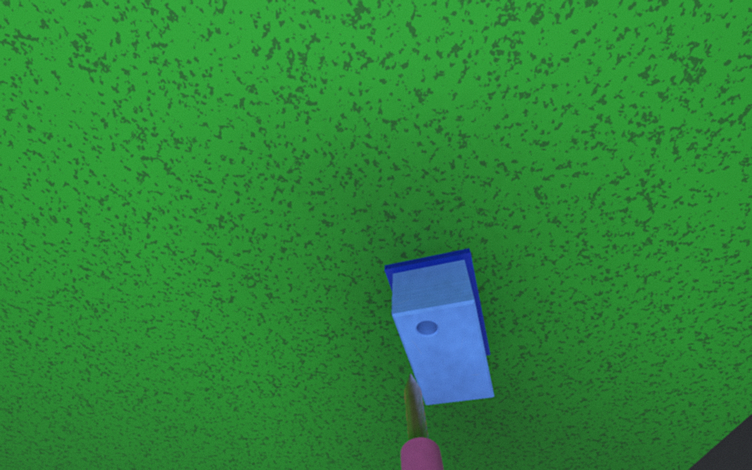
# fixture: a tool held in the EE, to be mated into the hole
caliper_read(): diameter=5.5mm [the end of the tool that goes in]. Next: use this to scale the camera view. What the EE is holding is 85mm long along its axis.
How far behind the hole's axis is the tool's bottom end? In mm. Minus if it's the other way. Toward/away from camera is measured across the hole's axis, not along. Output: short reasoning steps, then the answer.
Tip at [410, 375], hole at [427, 329]
Gap along the axis ≈ 25.3 mm
Pushed straight in, it lands at [409, 320]
Its miss has a component of 8.9 px toward the viewer
Scale that way ≈ 1.75 px/mm
Offset = 8.9 / 1.75 = 5.1 mm
So: -5.1
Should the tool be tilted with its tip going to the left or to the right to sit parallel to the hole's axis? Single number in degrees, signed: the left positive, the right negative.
-4
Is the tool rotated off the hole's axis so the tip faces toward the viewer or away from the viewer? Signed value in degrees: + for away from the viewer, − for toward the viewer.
17
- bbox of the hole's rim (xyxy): [416, 321, 437, 336]
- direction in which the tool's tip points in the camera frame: [0.01, -0.26, 0.96]
